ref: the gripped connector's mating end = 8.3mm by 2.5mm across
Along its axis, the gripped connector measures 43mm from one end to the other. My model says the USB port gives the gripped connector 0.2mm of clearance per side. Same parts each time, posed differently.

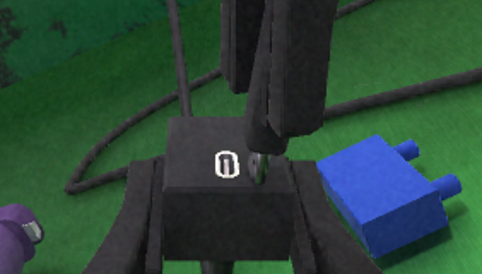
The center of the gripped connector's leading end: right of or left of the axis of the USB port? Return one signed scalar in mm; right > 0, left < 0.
+6

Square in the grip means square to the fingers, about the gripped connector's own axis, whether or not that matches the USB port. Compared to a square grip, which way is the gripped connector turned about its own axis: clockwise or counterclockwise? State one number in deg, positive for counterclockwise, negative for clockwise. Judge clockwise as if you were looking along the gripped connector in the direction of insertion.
-15

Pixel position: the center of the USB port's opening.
(226, 164)

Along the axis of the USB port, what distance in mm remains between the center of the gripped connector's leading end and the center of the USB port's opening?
0 mm

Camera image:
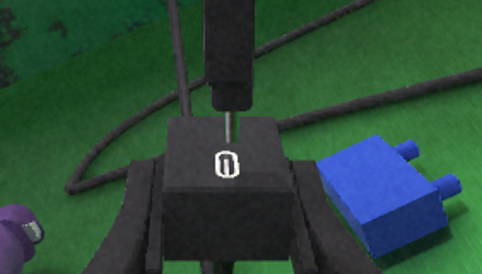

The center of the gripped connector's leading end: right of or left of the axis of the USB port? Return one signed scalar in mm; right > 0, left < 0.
+1

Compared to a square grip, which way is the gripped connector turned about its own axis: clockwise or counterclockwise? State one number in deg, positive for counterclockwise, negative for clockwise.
0

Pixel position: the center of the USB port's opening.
(226, 164)

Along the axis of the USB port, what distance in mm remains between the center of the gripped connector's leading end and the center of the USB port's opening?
7 mm

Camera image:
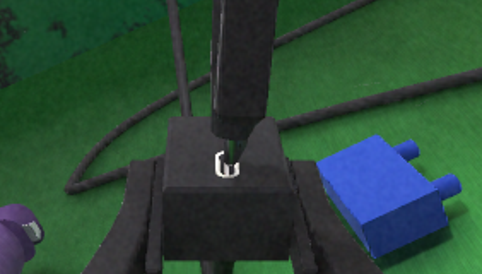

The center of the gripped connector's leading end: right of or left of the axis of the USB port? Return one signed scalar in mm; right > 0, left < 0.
+2

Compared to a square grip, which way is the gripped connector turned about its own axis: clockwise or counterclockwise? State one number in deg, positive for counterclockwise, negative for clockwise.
-23

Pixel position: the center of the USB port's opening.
(226, 164)

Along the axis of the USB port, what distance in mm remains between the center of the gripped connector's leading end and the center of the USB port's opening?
3 mm

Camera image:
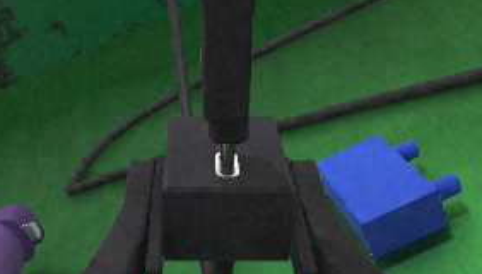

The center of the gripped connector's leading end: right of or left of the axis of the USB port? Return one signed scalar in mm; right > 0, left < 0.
0

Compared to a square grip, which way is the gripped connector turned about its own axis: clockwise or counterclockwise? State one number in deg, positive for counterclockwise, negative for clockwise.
0

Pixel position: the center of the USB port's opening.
(226, 164)

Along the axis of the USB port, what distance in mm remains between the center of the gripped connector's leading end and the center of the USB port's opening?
0 mm

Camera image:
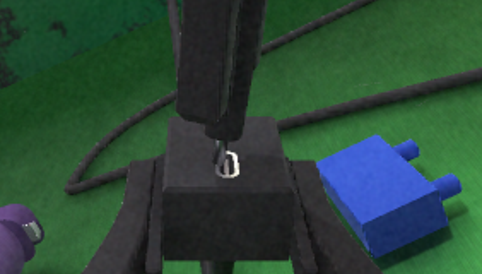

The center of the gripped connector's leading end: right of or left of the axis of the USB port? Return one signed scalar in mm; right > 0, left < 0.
-1

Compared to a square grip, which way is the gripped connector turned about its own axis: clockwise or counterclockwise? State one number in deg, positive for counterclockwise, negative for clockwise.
+13

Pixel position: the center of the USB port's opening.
(226, 164)

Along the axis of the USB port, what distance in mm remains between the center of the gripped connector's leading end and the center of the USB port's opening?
1 mm

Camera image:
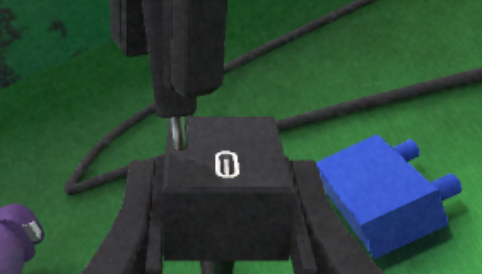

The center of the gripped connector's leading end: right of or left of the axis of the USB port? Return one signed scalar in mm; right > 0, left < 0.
-9

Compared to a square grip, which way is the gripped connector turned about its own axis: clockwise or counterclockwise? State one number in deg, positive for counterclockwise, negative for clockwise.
-31

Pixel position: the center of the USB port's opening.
(226, 164)

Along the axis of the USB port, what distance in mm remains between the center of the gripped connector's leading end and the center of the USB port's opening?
4 mm

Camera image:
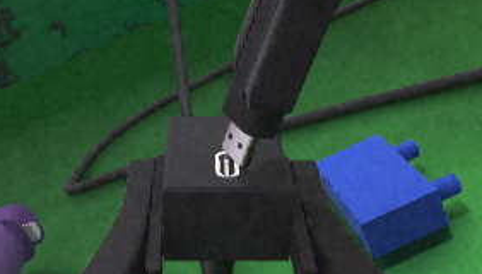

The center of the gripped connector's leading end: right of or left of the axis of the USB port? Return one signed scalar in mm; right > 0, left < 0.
+1

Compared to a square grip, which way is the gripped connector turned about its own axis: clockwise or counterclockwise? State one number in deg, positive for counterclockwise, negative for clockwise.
+25

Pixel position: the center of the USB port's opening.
(226, 164)

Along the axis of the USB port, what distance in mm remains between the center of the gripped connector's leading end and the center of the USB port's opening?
3 mm
